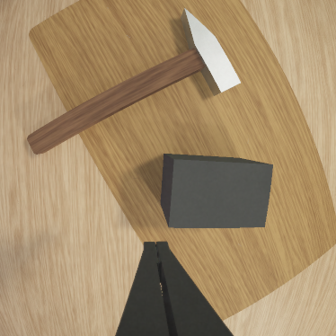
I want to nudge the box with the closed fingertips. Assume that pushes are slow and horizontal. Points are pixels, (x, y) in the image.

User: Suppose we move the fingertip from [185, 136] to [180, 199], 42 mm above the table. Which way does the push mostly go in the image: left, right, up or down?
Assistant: down

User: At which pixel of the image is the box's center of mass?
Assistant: [210, 187]

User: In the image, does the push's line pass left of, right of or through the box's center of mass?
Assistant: Left of it

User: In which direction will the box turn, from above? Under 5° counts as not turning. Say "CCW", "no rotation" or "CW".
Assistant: CCW
